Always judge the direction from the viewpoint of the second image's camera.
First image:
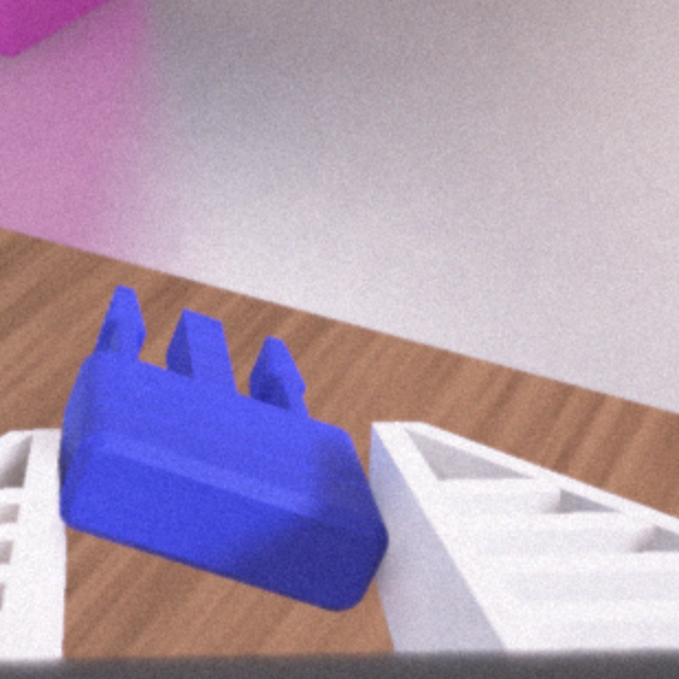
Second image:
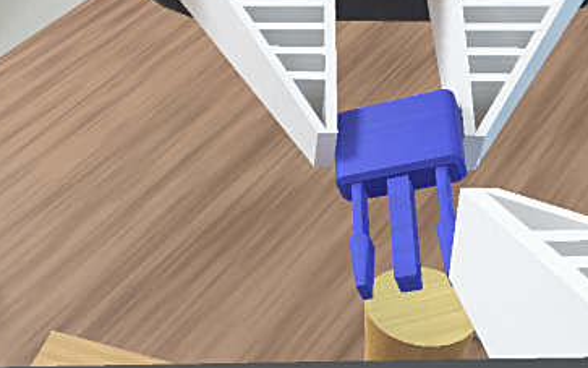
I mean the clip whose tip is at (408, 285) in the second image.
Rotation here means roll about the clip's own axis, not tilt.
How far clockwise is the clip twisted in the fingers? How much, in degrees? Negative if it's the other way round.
-21.0
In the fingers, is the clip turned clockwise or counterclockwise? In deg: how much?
counterclockwise, 21.0°
